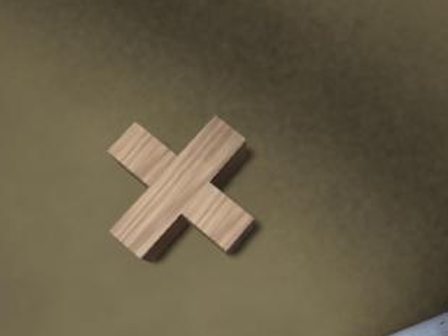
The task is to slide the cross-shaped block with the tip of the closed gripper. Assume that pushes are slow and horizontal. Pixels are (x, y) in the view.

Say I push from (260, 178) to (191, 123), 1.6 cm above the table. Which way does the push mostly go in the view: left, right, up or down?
left

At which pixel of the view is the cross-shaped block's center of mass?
(183, 190)

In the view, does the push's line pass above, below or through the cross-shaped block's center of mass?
Above it

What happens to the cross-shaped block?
It slides, and turns counterclockwise by about 40° (seen from above).
